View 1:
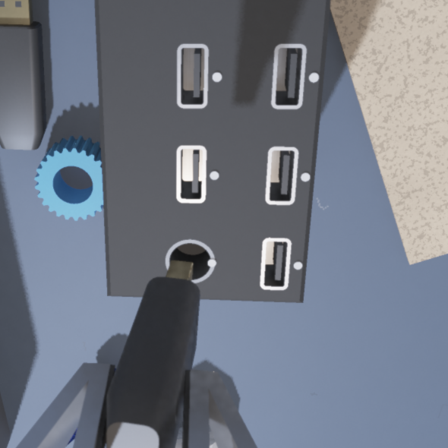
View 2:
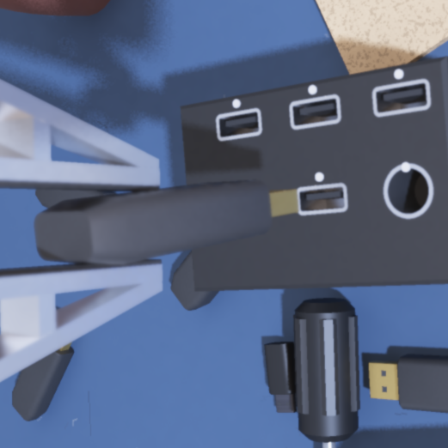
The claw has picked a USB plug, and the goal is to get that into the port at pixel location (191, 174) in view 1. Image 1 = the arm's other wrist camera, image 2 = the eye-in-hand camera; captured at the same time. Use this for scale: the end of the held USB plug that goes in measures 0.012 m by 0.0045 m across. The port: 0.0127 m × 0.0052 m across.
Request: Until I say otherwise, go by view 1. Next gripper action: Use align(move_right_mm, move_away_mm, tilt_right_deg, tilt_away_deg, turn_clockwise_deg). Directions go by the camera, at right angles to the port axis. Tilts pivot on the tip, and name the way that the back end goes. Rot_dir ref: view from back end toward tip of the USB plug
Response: align(-0.2, -10.8, 5, 1, -3)
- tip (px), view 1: [180, 287]
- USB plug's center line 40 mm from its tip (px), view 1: [146, 407]
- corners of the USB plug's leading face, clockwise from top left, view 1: [170, 259], [193, 262], [189, 314], [167, 311]
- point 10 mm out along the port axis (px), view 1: [189, 191]
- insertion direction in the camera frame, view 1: [0.11, -0.46, 0.88]
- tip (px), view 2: [274, 201]
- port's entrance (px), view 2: [321, 199]
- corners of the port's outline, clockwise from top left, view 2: [298, 190], [343, 186], [345, 208], [300, 212]
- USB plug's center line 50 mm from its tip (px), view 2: [75, 234]
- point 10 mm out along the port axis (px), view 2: [298, 200]
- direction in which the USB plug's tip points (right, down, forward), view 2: [0.56, -0.14, 0.82]
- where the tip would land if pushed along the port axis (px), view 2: [360, 198]
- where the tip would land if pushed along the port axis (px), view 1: [187, 216]
